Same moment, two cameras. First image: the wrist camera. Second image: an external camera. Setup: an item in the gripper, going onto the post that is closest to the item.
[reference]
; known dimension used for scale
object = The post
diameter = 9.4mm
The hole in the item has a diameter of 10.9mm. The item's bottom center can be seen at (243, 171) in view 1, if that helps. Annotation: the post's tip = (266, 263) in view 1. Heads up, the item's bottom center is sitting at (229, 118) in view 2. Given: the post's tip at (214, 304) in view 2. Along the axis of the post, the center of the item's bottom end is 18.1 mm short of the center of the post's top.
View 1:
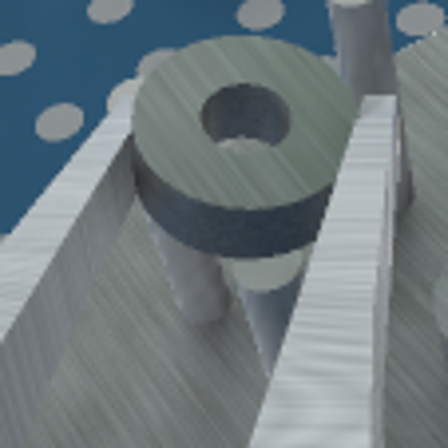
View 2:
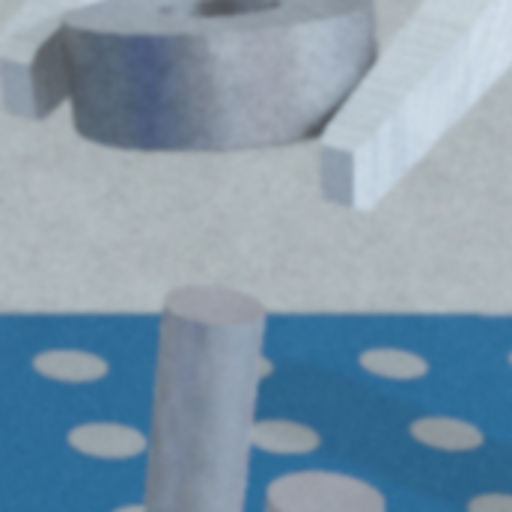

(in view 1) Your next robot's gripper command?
Swing the item's back end 11° left and 6° to the far side, pivoting on its bottom. Then slide it straight on.
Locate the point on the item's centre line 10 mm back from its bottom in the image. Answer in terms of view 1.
(246, 117)
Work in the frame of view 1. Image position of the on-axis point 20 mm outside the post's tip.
(238, 163)
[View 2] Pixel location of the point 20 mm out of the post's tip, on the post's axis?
(236, 98)
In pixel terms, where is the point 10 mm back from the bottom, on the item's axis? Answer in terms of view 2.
(218, 6)
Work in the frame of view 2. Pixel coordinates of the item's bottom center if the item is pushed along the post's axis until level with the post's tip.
(210, 305)
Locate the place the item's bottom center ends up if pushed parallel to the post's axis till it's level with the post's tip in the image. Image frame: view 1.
(268, 261)
